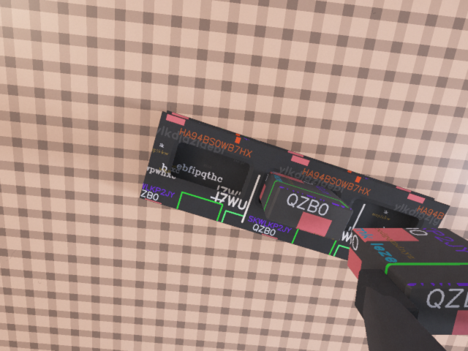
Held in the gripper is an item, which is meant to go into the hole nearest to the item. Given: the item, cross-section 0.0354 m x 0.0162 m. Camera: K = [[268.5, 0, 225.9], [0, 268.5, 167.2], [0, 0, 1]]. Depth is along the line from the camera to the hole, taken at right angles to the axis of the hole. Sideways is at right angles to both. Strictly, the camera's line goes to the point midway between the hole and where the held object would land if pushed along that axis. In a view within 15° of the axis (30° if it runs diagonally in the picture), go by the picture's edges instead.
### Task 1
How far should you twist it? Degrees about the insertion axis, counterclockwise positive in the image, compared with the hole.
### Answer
-18.1

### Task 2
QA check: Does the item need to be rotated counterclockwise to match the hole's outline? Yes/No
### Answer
No

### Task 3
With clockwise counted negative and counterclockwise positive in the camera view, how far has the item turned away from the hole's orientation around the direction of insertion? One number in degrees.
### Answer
+18.1°

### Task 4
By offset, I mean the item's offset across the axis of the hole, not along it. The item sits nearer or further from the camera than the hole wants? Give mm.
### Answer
Nearer, 20 mm.

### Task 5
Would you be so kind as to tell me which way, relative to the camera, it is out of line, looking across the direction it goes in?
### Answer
Toward the camera
